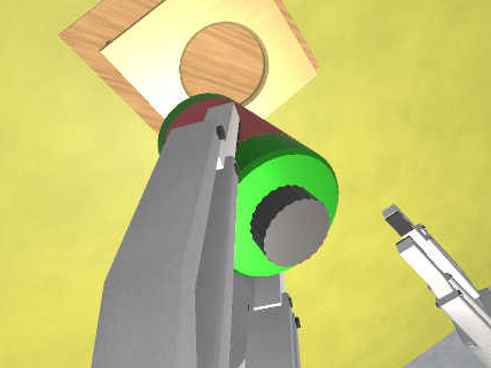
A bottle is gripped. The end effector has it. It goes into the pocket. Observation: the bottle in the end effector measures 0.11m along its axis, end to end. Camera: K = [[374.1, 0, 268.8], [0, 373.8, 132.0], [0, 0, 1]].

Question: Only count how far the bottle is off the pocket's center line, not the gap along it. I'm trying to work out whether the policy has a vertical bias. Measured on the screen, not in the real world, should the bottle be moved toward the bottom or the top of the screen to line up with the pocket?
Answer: Top

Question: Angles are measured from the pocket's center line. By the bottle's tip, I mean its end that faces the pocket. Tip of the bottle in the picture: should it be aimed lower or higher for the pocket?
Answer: higher

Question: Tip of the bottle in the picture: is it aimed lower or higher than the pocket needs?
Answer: lower

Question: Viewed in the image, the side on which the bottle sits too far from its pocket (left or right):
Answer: Left

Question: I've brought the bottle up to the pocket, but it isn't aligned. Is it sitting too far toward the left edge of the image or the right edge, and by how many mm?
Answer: The left edge, 25.6 mm

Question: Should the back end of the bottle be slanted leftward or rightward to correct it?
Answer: It should be slanted leftward.
